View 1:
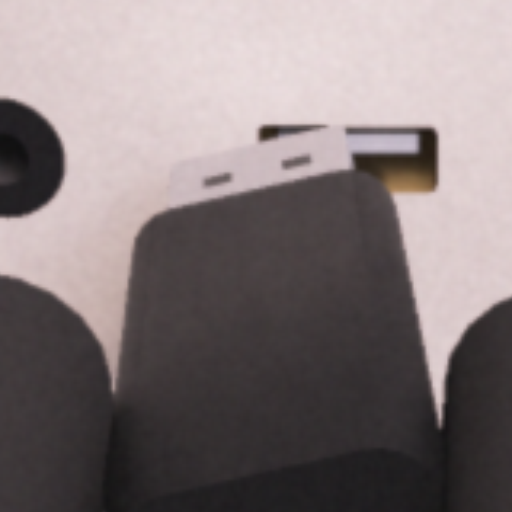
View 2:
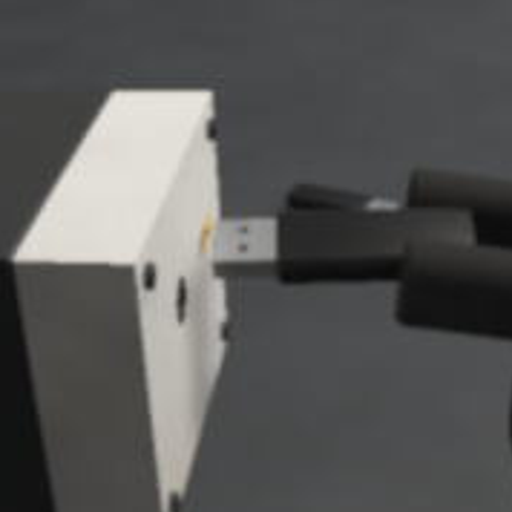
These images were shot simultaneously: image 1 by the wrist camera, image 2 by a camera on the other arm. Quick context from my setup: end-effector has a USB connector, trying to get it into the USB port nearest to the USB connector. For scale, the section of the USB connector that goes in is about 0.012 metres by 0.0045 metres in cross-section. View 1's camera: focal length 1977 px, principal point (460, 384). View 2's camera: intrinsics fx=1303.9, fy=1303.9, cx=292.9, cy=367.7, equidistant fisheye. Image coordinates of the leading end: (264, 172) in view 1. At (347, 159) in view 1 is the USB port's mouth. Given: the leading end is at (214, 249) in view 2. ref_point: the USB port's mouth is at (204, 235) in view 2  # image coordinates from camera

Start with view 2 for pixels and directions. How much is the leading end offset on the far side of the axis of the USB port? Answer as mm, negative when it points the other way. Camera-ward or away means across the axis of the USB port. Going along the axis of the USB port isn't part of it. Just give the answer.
-4.8
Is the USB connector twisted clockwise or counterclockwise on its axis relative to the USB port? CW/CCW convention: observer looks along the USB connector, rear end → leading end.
Counterclockwise
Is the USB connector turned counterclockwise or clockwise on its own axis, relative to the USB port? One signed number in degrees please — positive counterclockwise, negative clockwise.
12
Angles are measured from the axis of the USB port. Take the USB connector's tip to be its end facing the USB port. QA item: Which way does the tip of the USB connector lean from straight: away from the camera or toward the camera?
The tip leans 5° toward the camera.
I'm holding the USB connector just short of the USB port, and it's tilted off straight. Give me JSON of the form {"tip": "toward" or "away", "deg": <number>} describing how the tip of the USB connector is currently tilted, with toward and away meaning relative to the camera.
{"tip": "toward", "deg": 5}
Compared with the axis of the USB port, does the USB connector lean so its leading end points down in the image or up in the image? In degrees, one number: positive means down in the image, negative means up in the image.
3
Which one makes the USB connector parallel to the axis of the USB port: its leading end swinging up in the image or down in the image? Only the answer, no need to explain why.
Up
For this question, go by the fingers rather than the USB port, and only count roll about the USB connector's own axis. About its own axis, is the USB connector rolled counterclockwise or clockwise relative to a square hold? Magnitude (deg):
Counterclockwise, 13°
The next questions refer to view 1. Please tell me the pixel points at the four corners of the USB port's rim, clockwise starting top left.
(256, 125), (437, 125), (437, 192), (259, 192)
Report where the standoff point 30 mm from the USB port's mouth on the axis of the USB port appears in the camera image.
(321, 349)
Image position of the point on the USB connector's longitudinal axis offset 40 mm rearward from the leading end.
(273, 450)
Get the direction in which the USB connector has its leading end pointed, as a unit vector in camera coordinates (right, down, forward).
[-0.10, -0.44, 0.89]
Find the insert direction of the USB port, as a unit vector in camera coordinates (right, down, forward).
[0.00, -0.45, 0.89]
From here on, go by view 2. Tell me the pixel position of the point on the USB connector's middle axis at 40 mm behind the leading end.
(428, 243)
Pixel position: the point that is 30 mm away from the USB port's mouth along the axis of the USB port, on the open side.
(361, 239)
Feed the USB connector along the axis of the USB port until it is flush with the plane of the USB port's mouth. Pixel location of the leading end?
(199, 248)
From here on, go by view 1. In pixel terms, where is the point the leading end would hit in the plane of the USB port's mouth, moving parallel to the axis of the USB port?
(267, 158)
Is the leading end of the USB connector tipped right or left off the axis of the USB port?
Left
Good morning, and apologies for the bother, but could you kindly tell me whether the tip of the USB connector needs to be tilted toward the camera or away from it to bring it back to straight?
Toward
